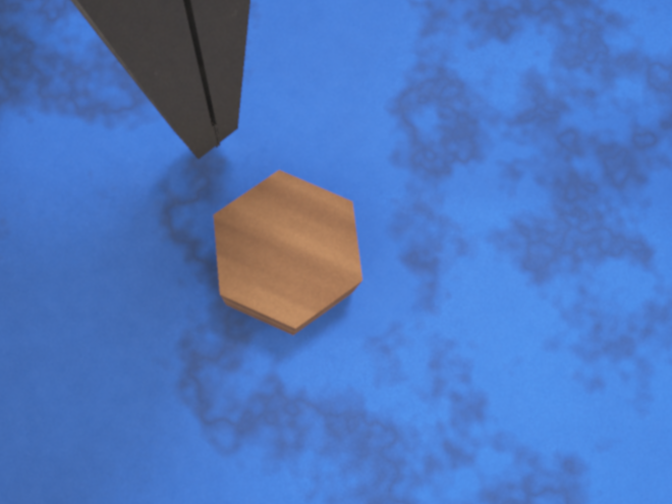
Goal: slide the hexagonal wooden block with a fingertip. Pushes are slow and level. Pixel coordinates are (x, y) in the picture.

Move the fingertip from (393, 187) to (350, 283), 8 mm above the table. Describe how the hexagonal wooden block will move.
It slides, and turns clockwise by about 35° (seen from above).
